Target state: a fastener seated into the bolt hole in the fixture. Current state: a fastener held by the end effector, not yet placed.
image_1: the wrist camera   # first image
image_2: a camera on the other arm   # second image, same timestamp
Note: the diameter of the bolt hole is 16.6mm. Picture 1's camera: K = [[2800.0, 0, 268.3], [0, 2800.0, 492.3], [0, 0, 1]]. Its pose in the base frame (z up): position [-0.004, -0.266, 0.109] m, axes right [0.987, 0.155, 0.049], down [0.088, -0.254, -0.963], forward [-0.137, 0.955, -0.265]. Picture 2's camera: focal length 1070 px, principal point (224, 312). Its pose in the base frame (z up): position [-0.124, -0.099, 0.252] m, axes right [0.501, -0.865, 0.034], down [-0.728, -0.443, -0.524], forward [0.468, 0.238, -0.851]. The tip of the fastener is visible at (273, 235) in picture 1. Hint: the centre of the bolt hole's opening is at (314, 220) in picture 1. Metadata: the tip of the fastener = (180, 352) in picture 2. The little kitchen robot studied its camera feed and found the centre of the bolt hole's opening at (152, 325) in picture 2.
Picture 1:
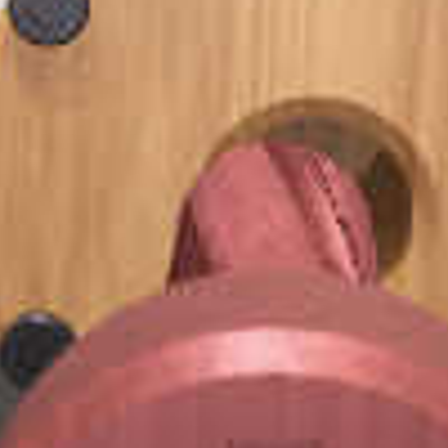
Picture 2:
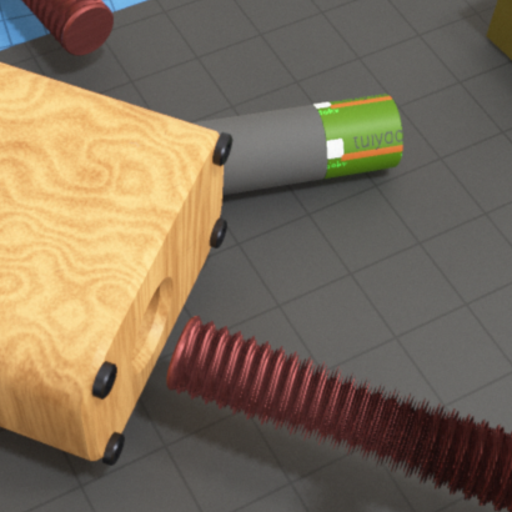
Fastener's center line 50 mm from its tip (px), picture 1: (273, 384)
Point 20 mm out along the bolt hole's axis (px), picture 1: (319, 264)
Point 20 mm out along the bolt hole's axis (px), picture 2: (247, 358)
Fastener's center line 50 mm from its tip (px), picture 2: (425, 441)
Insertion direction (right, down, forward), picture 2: [-0.93, -0.32, 0.16]
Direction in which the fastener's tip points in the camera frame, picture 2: [-0.93, -0.33, 0.15]
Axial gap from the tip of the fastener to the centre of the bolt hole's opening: 7.4 mm
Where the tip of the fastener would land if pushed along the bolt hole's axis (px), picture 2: (146, 339)
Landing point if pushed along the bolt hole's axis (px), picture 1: (273, 219)
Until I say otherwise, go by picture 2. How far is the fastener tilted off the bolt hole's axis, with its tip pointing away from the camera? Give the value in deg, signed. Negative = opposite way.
-0.7
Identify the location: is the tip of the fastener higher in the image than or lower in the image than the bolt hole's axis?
Lower
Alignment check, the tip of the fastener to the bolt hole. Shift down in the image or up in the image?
Up
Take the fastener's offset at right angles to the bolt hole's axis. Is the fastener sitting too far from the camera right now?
No
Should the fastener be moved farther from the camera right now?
Yes
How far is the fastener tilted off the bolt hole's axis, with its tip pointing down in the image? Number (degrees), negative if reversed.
-0.4
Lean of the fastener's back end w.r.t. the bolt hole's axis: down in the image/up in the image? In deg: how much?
Down, 0.4°
